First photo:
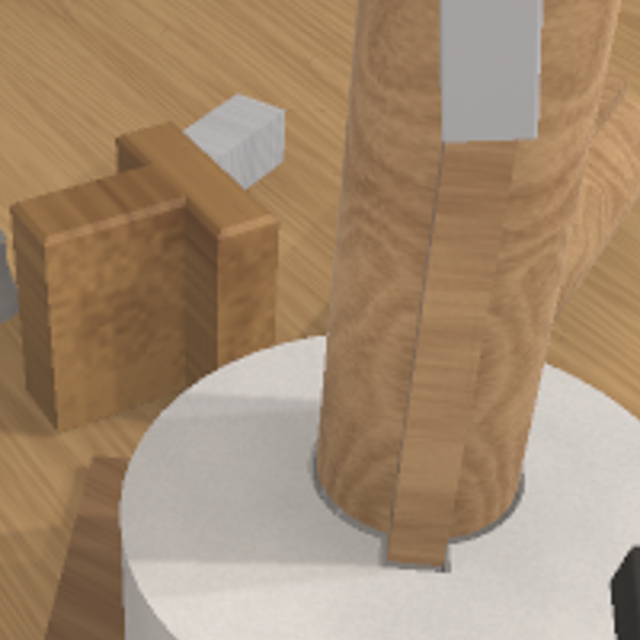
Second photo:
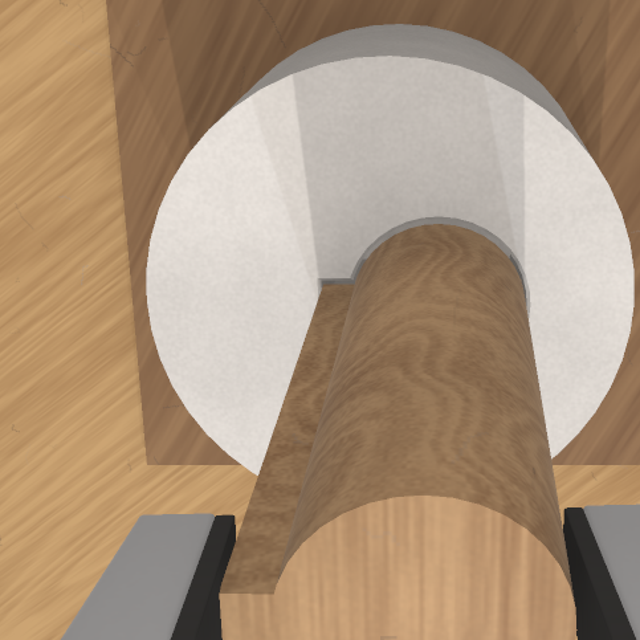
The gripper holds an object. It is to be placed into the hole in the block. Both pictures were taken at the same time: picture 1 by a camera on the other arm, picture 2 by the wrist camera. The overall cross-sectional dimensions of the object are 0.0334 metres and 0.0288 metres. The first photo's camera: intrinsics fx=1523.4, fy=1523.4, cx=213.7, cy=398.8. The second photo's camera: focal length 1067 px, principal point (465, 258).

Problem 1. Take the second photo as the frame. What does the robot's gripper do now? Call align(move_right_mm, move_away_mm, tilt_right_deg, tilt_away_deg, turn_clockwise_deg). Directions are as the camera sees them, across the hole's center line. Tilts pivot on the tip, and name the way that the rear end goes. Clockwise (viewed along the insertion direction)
align(0.0, 0.0, 1, -1, 0)

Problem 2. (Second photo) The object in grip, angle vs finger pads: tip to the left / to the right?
right
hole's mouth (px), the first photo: (416, 469)
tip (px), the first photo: (416, 466)
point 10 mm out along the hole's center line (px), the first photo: (423, 416)
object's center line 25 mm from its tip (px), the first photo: (437, 328)
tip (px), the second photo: (438, 306)
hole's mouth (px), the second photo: (438, 305)
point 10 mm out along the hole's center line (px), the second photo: (438, 327)
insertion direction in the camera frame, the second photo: [-0.03, -0.31, 0.95]
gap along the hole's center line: 0.001 m
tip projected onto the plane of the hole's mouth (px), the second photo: (438, 305)
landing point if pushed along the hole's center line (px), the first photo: (416, 469)
